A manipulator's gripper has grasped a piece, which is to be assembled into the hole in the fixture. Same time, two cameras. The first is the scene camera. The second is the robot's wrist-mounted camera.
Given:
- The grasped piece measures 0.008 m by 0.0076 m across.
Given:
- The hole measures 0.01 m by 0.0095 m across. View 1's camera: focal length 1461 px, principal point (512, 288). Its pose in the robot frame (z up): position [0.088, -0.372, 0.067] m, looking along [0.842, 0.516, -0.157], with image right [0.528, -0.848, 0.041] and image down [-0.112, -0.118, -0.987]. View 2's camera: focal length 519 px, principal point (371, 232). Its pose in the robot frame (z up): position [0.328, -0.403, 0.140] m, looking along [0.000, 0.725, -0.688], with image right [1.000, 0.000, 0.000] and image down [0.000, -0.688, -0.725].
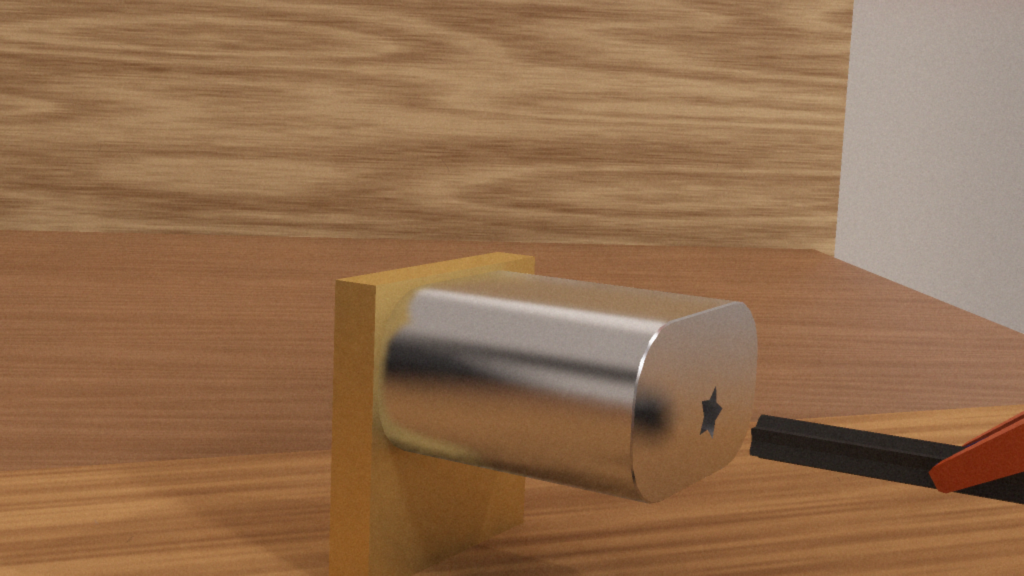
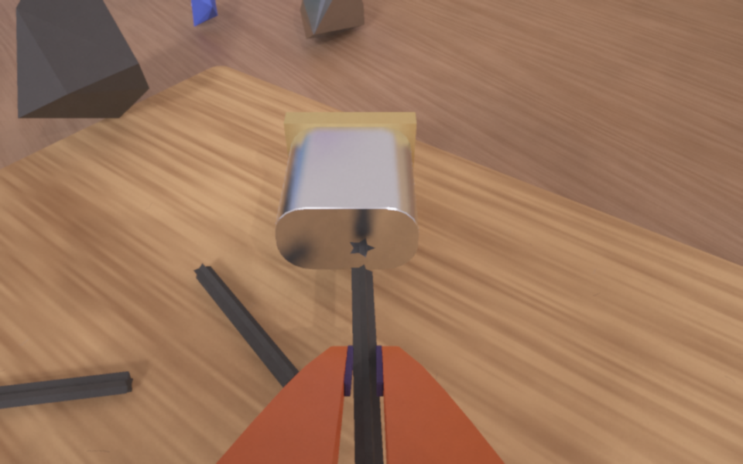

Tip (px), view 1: (755, 437)
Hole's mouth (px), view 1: (710, 413)
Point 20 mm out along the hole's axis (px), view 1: (817, 432)
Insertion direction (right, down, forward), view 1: [-0.85, -0.12, 0.52]
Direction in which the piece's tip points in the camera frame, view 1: [-0.87, -0.11, 0.48]
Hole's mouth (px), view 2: (361, 247)
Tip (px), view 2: (360, 270)
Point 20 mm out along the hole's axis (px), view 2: (360, 290)
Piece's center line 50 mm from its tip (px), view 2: (365, 400)
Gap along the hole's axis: 8.8 mm
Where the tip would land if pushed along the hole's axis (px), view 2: (361, 253)
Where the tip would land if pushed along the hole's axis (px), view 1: (709, 428)
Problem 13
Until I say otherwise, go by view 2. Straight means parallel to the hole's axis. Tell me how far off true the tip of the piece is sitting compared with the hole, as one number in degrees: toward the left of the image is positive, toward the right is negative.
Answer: 2°
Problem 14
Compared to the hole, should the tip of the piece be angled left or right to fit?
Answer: Right.
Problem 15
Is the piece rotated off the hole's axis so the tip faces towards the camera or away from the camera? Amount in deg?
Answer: 0°
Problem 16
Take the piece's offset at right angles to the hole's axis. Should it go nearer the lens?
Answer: Yes
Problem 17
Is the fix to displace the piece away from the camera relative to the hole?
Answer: No
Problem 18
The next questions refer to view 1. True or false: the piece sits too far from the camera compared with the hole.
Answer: True
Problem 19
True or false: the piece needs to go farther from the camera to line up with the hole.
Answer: False
